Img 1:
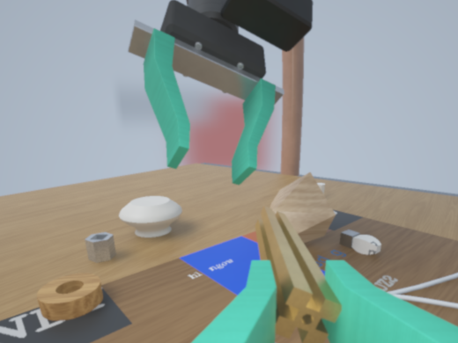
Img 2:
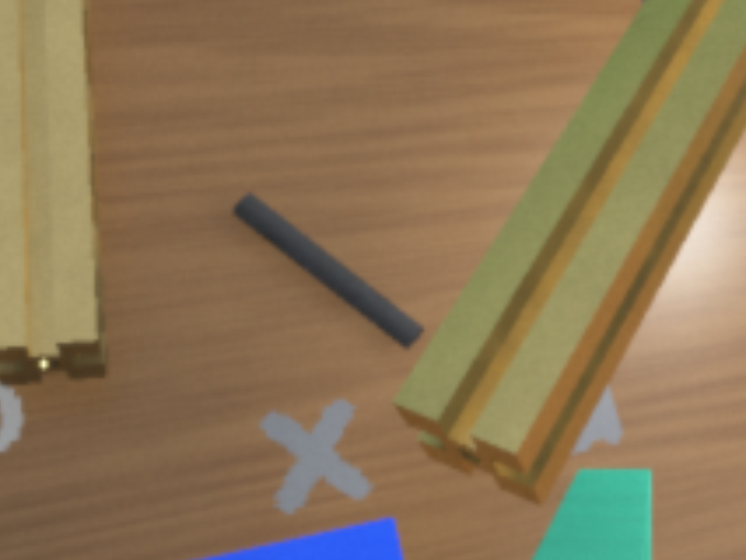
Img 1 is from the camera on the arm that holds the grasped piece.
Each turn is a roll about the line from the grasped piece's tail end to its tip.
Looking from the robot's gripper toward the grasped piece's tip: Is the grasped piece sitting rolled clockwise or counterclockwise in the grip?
clockwise
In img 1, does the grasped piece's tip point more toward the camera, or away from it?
away
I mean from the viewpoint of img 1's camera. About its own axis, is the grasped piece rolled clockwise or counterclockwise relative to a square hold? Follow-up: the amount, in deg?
clockwise, 23°
